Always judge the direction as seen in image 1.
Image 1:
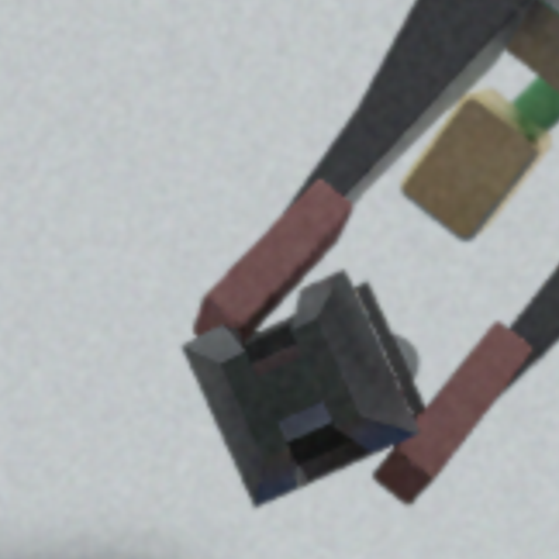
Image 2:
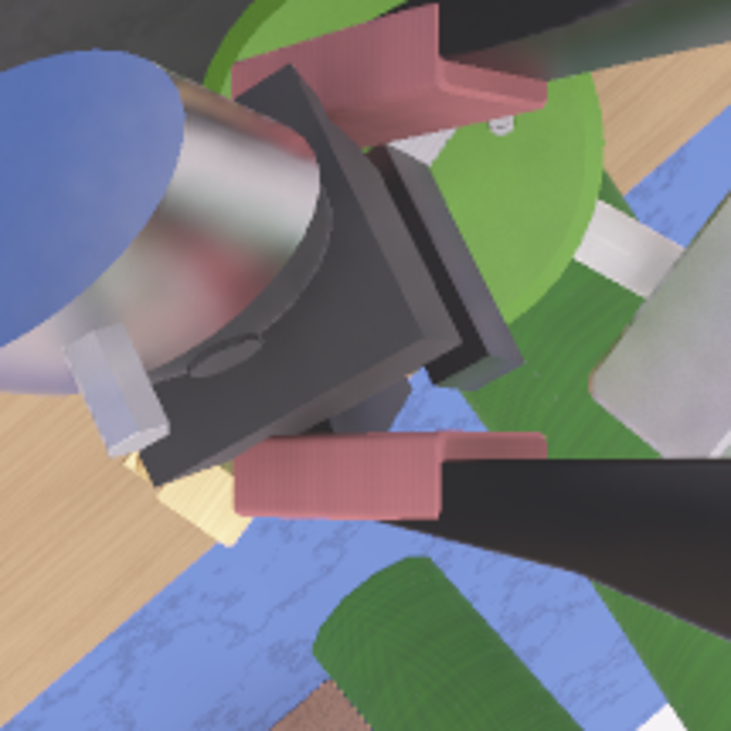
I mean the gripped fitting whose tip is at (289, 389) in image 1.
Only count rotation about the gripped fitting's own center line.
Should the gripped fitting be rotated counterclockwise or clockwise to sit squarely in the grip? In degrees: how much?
counterclockwise, 26.7°

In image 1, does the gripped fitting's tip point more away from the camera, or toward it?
toward

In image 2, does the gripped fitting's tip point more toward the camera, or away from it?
away

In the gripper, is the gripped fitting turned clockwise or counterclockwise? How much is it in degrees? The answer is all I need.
clockwise, 26.7°
